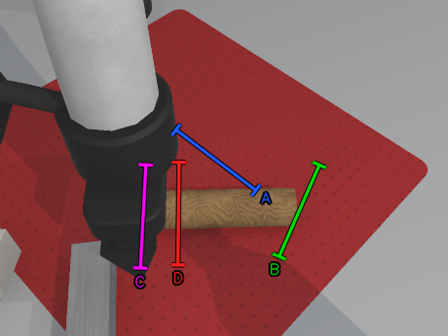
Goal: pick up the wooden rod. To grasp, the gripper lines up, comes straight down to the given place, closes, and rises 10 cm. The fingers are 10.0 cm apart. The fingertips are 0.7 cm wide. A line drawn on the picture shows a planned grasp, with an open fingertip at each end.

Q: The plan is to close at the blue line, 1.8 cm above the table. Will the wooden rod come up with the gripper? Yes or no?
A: No
